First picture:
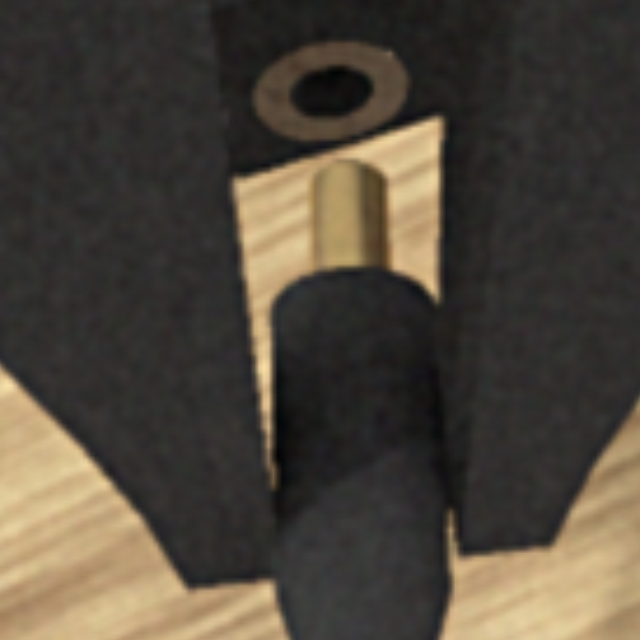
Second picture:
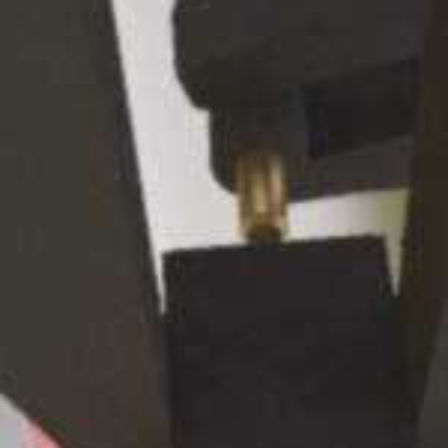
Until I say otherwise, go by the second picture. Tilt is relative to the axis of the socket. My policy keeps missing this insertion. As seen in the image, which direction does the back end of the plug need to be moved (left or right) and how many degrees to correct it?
Left, 2 degrees
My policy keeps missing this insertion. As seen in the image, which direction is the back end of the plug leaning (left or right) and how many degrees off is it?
Right, 2 degrees
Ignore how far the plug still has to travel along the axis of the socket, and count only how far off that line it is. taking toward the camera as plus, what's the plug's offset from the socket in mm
+1 mm
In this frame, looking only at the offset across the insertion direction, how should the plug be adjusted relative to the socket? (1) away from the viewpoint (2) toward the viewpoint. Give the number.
1
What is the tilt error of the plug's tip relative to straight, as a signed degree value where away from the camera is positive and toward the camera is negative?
-6°
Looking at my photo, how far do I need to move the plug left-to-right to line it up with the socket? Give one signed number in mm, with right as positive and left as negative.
-3 mm
